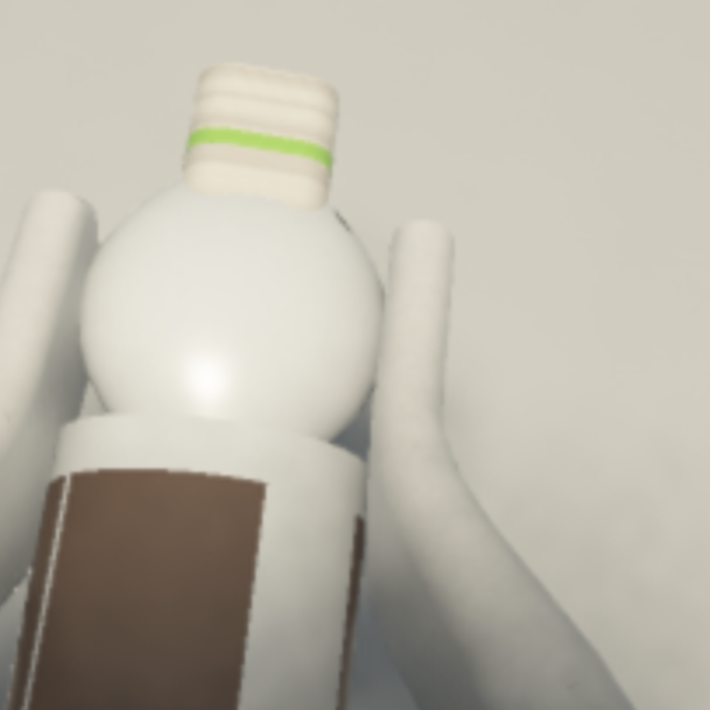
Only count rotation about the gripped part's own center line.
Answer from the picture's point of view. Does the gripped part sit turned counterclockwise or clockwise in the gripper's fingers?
Clockwise
